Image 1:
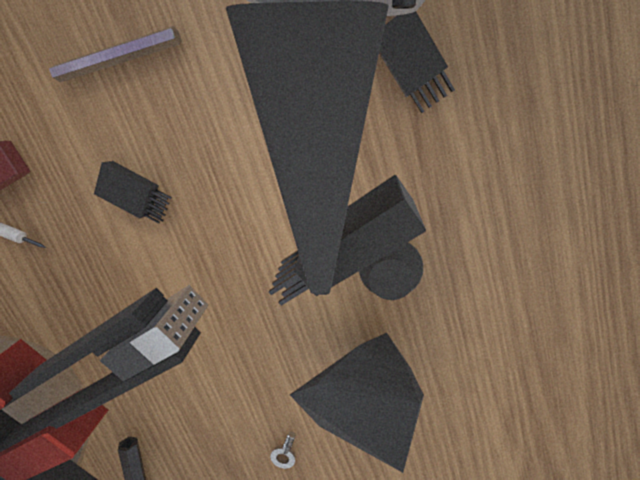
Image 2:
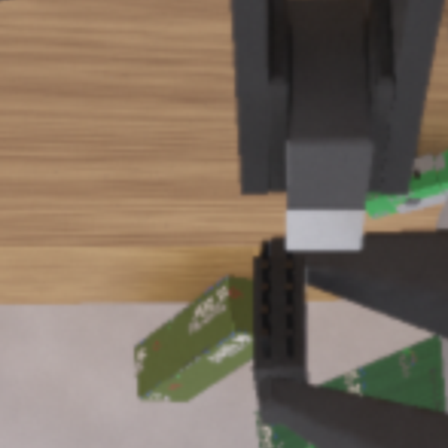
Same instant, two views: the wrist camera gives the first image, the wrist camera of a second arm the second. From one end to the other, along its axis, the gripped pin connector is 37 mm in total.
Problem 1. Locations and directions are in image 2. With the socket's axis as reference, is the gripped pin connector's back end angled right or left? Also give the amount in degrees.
2 degrees right
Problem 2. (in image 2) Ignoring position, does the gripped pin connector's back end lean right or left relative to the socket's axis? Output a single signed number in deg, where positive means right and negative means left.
2
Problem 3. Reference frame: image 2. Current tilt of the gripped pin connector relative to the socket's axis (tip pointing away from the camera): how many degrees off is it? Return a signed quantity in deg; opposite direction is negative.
-2
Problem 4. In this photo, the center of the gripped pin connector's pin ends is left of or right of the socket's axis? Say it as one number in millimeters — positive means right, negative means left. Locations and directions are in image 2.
-5.5
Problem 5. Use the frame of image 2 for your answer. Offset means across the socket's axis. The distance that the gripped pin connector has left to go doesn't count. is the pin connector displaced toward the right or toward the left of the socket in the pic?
toward the left
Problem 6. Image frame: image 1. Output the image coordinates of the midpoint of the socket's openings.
[185, 314]
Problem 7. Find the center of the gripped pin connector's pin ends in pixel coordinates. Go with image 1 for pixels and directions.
[281, 281]
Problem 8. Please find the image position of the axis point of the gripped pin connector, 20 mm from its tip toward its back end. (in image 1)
[346, 240]
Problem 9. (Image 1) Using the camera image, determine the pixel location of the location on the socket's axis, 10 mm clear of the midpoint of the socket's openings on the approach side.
[210, 299]
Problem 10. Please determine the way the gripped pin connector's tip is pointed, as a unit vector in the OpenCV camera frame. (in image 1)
[-0.79, 0.52, 0.33]
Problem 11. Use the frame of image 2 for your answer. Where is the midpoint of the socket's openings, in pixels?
[321, 181]
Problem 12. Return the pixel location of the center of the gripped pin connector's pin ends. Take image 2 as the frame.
[276, 286]
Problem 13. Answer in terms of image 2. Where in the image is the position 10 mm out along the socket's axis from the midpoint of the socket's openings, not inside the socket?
[319, 220]
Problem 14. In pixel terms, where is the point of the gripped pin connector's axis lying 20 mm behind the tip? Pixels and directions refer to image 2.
[281, 337]
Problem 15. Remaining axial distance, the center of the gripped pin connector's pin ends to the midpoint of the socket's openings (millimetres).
30.1 mm
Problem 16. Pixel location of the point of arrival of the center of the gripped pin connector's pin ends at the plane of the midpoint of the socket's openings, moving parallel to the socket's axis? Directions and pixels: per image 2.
[276, 180]
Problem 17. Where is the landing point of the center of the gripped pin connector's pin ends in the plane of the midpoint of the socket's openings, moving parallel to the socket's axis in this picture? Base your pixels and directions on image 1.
[198, 328]
